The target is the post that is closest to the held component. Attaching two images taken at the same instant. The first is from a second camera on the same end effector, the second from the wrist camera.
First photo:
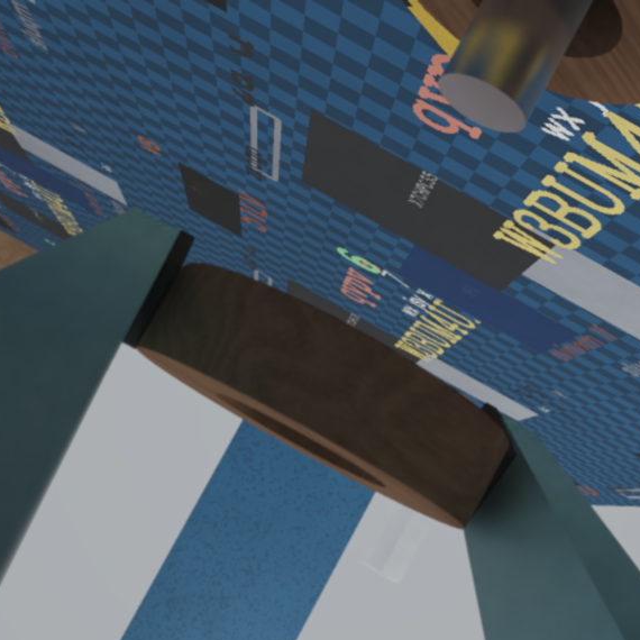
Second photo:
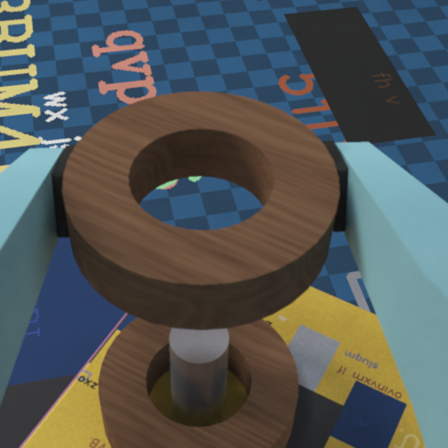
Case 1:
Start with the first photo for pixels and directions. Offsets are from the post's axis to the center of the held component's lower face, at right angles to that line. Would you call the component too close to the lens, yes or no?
Yes
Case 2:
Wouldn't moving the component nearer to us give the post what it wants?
No
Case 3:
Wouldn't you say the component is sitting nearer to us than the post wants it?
Yes
